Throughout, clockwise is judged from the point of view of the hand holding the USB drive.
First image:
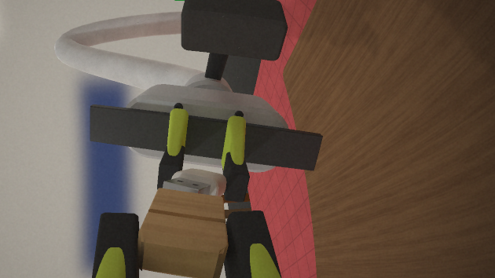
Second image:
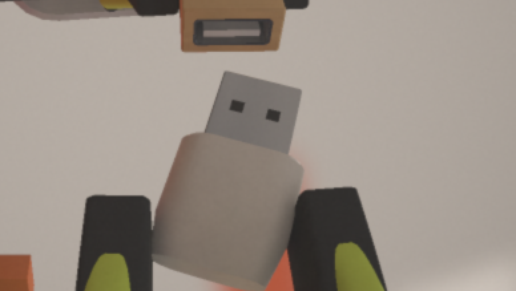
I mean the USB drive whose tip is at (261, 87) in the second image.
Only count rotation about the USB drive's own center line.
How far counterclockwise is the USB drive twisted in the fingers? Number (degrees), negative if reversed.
2
